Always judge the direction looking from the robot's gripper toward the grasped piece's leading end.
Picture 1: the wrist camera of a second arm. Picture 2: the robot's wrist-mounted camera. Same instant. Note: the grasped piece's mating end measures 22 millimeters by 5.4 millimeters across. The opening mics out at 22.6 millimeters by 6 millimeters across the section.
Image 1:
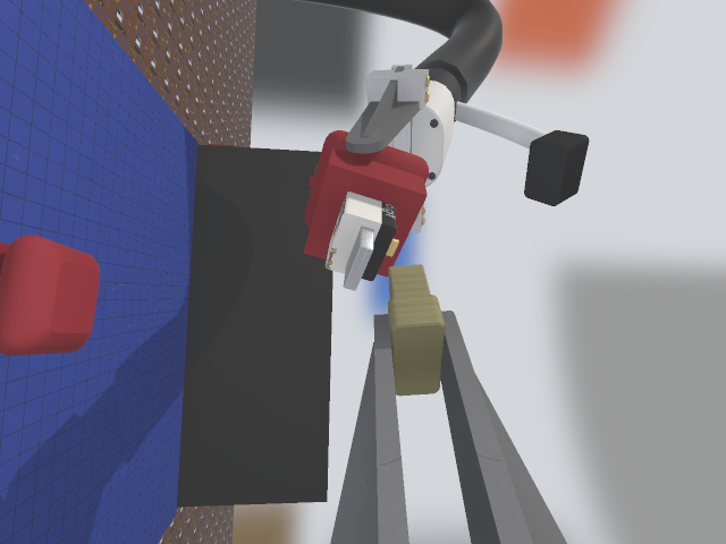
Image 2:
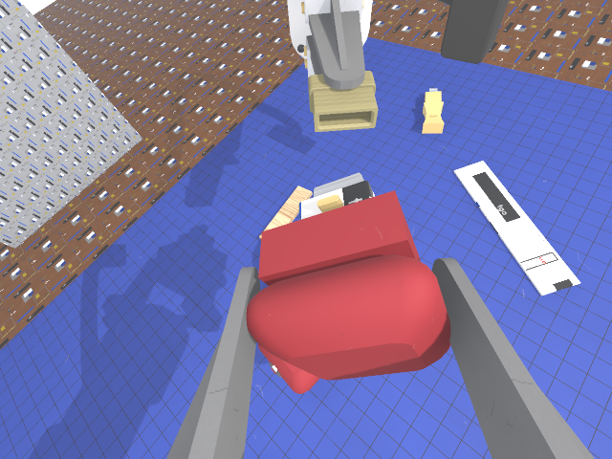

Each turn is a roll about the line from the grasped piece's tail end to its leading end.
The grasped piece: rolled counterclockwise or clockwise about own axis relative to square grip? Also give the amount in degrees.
Counterclockwise, 22°

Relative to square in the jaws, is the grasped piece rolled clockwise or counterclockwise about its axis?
Counterclockwise
